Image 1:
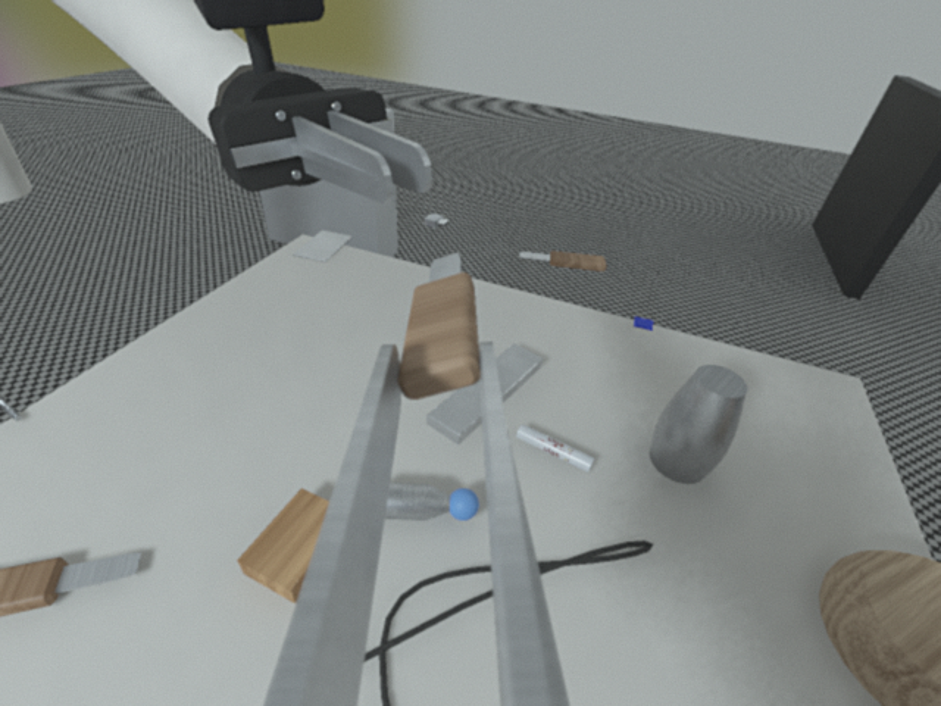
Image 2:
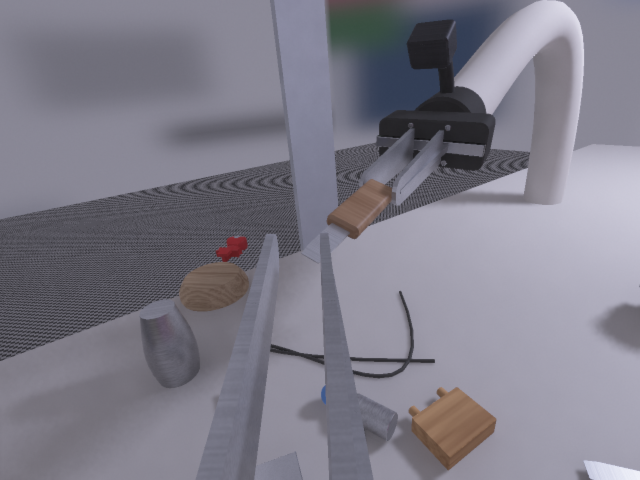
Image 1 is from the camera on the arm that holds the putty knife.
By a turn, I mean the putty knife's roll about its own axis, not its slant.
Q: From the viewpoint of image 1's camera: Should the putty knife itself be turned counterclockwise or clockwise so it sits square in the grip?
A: clockwise
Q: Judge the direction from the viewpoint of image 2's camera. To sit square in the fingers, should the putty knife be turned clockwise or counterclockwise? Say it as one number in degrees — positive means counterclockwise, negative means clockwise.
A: 16
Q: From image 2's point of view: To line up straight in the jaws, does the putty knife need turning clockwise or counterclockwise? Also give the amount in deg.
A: counterclockwise, 16 degrees
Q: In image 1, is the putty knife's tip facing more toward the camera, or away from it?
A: away
